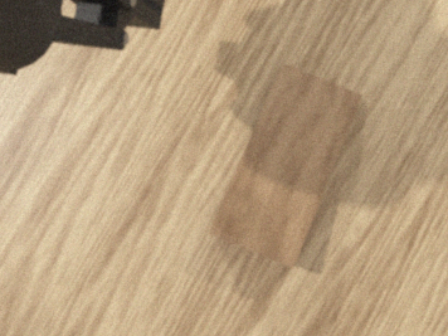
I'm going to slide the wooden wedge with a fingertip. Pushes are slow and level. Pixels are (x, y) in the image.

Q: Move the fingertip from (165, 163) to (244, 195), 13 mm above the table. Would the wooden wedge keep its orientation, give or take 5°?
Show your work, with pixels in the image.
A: In the image, it goes mostly right.
The center of mass is at (279, 184).
The push's line passes below the center of mass.
Pushing right, below the center of mass, turns it counterclockwise.
Answer: No.
